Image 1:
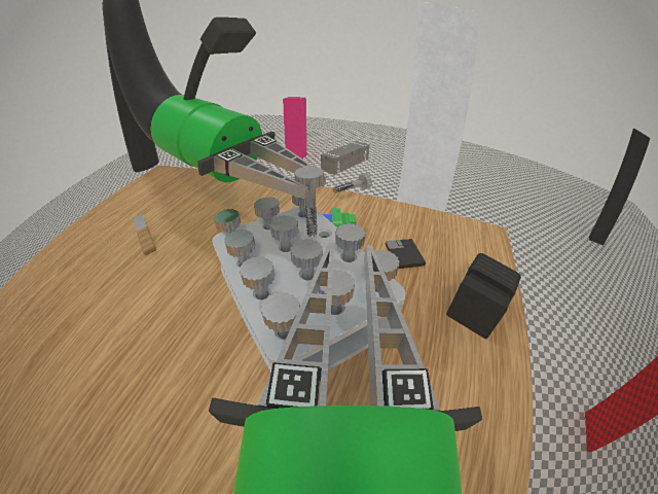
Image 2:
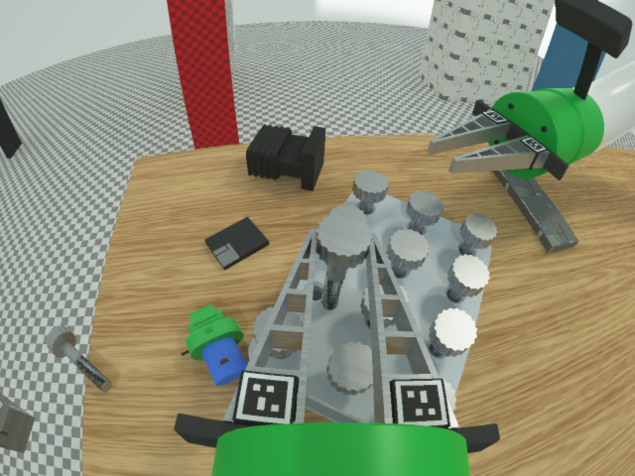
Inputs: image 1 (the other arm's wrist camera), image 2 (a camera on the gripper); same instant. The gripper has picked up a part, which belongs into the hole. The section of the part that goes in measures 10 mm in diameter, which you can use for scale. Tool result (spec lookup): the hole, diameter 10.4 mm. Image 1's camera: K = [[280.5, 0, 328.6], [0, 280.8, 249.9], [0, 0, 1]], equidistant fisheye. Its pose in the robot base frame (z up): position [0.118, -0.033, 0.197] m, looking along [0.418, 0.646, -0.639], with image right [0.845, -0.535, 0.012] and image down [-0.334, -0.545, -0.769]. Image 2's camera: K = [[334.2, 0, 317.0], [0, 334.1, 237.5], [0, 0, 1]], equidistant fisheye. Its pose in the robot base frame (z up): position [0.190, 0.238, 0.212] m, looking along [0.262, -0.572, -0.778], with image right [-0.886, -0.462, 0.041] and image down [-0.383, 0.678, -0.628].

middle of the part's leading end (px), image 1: (312, 233)
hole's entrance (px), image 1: (324, 233)
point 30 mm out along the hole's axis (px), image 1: (324, 205)
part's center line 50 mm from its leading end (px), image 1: (309, 186)
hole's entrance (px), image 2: (315, 291)
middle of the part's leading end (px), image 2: (329, 303)
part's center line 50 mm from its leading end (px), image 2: (340, 251)
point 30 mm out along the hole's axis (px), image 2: (317, 262)
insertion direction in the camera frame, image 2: [-0.04, 0.63, 0.78]
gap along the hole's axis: 1.2 mm
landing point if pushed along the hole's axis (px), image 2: (329, 304)
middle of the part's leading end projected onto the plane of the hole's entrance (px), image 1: (312, 234)
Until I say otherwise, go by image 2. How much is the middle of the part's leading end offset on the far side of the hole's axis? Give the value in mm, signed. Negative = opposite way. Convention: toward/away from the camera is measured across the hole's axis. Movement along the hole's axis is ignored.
-7.4
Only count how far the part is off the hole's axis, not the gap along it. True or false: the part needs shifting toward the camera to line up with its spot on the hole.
False
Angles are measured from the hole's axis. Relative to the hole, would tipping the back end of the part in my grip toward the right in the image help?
No
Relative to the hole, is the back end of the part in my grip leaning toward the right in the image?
Yes
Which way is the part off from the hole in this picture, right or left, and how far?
Right, 9.0 mm
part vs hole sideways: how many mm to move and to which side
9.0 mm, left
